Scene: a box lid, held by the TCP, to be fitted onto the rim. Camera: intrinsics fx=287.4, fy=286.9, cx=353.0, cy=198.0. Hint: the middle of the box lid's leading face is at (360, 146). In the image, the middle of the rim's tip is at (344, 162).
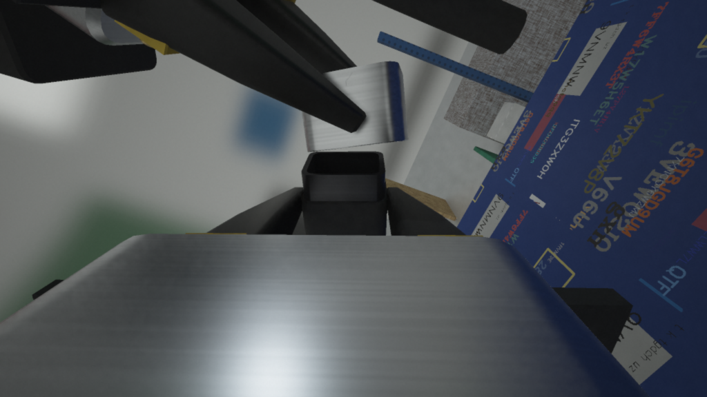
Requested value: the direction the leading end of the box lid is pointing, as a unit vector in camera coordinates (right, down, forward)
[0.12, 0.98, 0.17]

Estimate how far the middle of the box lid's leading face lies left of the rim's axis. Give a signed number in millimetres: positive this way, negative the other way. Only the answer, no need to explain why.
-6.8

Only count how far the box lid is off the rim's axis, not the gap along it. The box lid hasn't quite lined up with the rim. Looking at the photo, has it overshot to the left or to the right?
It has overshot to the right.

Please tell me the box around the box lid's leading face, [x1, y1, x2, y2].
[302, 140, 409, 152]

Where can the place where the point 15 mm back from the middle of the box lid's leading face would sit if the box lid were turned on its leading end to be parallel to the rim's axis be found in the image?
(359, 109)

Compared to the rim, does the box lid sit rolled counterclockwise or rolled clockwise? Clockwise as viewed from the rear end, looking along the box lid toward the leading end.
Clockwise

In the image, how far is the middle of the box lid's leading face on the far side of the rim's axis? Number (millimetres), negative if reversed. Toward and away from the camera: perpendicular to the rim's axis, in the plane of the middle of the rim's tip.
-1.6

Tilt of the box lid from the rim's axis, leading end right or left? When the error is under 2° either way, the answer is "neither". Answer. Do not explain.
Right

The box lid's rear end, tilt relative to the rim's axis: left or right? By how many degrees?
5° left

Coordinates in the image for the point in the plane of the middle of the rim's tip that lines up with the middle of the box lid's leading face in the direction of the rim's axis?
(360, 163)

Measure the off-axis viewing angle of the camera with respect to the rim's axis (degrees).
67

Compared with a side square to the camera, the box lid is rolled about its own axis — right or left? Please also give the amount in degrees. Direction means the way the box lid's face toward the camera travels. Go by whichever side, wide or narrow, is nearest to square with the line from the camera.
13° left

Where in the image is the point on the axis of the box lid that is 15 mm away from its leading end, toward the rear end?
(355, 109)

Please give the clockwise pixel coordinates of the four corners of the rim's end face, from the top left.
(310, 151), (382, 151), (386, 175), (299, 175)

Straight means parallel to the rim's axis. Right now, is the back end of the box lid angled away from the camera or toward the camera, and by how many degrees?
Away from the camera, 20 degrees

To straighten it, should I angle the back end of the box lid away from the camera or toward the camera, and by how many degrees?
Toward the camera, 20 degrees
